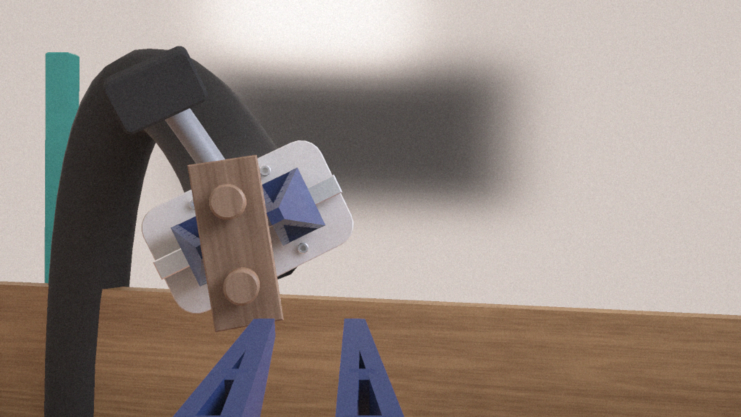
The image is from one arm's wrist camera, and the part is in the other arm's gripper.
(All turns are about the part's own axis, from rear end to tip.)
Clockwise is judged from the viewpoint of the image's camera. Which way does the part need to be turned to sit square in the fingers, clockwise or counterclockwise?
counterclockwise
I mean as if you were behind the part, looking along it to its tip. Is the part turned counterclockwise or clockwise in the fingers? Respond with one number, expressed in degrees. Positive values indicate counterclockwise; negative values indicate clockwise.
17
